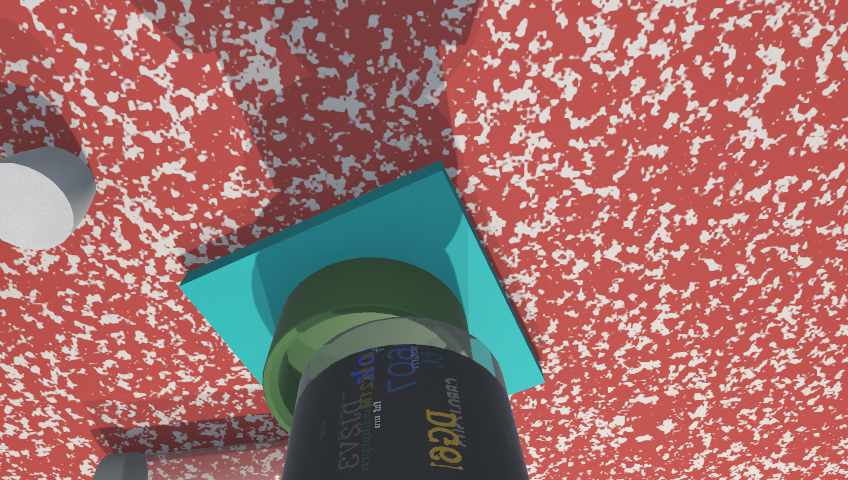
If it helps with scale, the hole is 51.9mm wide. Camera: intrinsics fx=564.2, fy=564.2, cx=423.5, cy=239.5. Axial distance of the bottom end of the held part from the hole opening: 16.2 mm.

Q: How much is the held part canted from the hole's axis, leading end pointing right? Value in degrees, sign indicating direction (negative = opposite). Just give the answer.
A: -2

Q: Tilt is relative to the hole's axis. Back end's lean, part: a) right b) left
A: a

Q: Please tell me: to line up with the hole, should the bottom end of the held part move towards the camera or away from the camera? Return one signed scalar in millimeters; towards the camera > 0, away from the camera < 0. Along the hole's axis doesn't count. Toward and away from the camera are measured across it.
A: -16

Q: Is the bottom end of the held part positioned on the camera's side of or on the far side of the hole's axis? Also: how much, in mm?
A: Camera's side, 16 mm

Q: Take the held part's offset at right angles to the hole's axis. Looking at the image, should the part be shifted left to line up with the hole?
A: Yes

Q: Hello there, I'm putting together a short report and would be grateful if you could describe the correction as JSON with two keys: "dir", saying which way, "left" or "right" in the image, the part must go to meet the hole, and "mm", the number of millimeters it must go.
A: {"dir": "left", "mm": 8}

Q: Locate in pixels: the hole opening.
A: x=370, y=390

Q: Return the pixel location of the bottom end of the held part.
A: x=402, y=392

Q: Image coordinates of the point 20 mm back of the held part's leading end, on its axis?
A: x=404, y=461

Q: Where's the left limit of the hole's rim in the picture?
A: x=276, y=388

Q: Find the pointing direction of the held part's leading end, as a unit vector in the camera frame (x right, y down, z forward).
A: [-0.06, -0.50, 0.86]

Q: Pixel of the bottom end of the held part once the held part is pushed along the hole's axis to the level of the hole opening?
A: x=402, y=347
